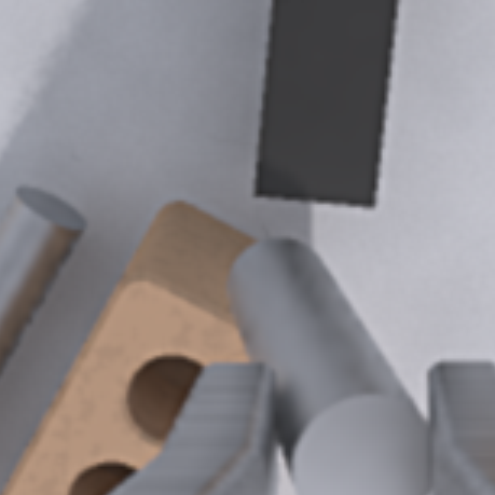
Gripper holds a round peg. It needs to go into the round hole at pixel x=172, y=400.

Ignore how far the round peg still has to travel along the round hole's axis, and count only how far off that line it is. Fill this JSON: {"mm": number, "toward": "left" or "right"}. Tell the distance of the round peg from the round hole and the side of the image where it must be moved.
{"mm": 11, "toward": "left"}
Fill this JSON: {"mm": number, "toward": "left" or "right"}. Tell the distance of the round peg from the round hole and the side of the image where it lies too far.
{"mm": 11, "toward": "right"}
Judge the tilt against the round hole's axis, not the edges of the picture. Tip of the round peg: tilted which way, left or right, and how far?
11° to the left
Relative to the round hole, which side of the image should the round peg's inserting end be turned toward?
Right
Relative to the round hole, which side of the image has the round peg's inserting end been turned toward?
Left
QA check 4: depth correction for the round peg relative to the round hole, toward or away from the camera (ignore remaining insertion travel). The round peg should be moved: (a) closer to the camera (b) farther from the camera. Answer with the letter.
b
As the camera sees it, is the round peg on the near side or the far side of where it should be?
the near side
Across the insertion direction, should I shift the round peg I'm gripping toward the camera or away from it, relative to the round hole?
I should shift it away from the camera.
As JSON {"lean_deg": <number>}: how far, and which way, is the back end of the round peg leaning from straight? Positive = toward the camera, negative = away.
{"lean_deg": 3}
